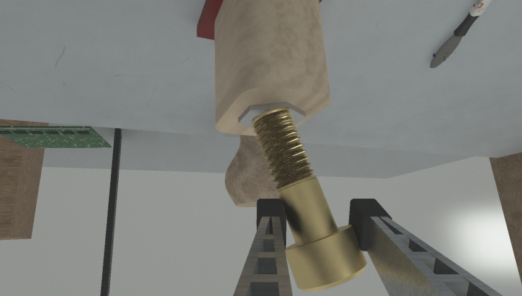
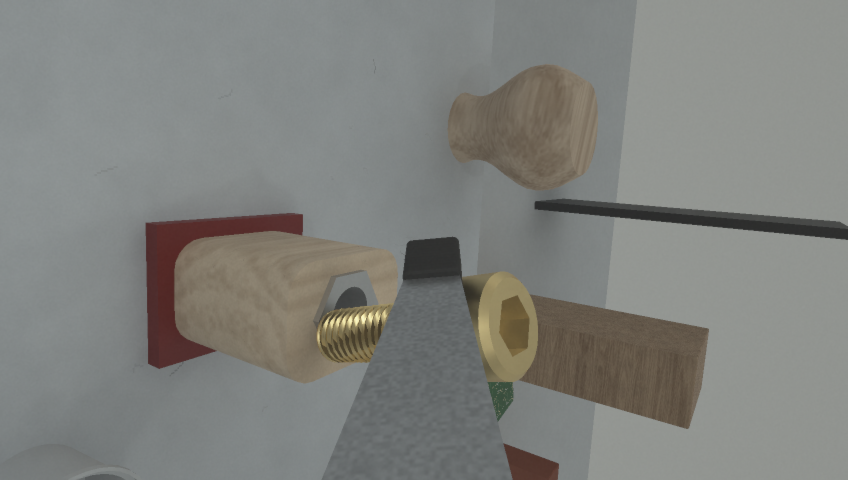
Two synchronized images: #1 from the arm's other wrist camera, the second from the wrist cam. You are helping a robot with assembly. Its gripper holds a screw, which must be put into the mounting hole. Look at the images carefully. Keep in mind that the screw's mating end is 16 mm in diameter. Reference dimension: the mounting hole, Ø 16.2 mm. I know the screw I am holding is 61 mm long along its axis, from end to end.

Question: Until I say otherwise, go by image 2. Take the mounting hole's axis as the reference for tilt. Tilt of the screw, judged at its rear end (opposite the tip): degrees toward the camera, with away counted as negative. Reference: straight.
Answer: 11°
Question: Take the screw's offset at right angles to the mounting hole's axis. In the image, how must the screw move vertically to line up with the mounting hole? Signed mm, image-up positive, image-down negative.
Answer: +8.1 mm
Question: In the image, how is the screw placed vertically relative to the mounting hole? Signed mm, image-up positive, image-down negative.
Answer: -8.1 mm
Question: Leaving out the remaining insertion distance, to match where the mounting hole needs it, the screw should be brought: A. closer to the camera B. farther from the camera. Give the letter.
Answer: B
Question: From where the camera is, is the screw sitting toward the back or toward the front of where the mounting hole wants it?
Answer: front
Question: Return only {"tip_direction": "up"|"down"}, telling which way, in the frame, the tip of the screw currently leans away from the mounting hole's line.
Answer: {"tip_direction": "down"}
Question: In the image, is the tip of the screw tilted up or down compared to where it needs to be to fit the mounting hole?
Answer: down
